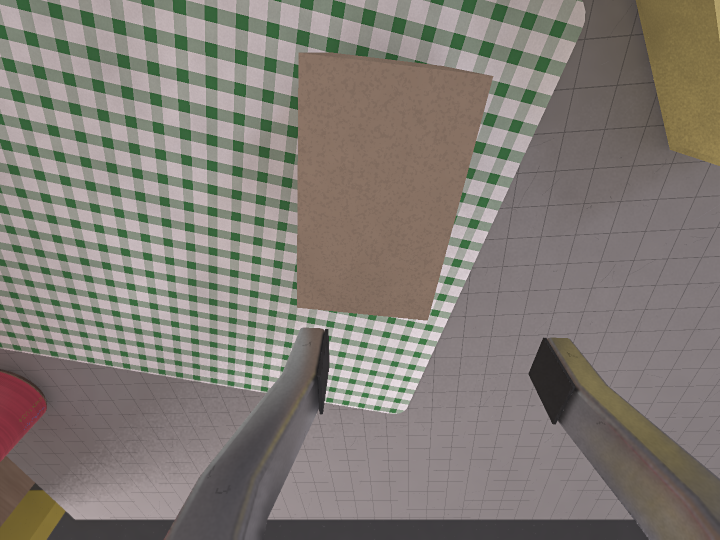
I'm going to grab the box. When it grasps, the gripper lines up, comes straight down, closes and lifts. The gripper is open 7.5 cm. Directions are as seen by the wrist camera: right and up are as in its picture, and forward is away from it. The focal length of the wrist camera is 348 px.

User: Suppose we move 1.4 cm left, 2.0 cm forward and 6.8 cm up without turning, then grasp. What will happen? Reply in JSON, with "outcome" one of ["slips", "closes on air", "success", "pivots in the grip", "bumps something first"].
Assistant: {"outcome": "success"}

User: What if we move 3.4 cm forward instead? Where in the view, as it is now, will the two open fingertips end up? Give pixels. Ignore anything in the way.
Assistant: (335, 331) and (497, 337)

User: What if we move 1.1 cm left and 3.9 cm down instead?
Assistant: (298, 452) and (503, 462)

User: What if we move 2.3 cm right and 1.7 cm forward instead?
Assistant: (389, 338) and (571, 346)

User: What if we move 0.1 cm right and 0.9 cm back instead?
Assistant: (328, 353) and (550, 362)

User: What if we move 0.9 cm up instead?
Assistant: (329, 322) and (535, 331)

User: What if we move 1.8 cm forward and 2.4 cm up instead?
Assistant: (332, 281) and (513, 288)

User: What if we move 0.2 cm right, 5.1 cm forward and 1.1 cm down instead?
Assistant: (341, 346) and (487, 352)
